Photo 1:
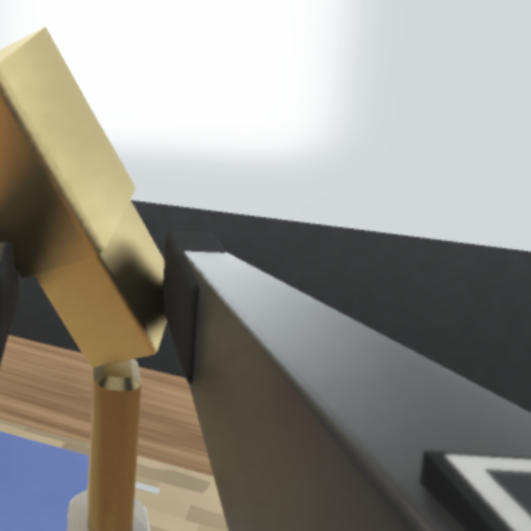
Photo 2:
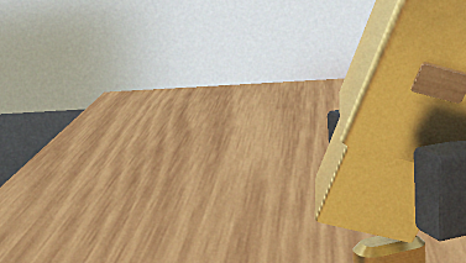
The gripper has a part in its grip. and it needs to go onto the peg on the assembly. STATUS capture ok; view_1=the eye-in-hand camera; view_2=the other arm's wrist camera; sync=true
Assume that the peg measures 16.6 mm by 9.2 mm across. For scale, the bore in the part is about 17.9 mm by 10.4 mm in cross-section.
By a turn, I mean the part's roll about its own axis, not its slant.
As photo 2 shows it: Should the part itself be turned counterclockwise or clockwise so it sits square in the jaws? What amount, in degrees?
Counterclockwise, 20°

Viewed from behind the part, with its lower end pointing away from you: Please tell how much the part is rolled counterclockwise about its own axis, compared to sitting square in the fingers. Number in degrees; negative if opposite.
-20

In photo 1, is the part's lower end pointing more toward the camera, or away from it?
Away

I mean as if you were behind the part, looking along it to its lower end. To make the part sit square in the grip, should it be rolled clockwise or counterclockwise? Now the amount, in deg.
Counterclockwise, 20°

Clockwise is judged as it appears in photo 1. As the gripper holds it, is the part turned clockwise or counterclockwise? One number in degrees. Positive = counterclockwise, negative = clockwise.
-20
